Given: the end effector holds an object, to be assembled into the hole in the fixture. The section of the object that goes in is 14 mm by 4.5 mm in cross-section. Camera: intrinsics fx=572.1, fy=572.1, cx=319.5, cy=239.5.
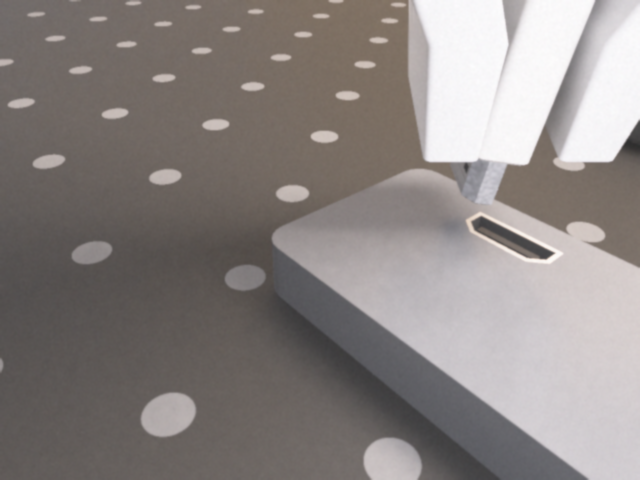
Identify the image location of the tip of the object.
(467, 182)
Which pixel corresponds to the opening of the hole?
(508, 238)
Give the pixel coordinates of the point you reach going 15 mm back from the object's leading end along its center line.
(497, 97)
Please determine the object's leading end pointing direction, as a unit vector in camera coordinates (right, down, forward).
[-0.15, 0.80, 0.58]
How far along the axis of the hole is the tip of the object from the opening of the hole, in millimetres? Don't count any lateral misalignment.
6 mm
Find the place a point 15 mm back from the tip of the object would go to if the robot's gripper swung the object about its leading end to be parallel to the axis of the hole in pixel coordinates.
(483, 96)
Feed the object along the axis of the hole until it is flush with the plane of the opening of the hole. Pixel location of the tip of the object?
(462, 211)
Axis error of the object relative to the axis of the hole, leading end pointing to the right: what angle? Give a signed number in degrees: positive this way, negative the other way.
-8
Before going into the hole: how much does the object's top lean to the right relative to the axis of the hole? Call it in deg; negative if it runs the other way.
8
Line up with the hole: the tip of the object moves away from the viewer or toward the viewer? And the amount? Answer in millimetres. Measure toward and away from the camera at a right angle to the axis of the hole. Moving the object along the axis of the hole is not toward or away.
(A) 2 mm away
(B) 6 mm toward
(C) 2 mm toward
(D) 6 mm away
B
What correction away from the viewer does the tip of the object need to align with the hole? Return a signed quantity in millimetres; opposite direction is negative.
-6
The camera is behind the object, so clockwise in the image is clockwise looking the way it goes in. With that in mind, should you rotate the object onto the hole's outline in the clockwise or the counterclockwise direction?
Rotate it in the counterclockwise direction.
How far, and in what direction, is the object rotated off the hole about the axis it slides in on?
41 degrees clockwise
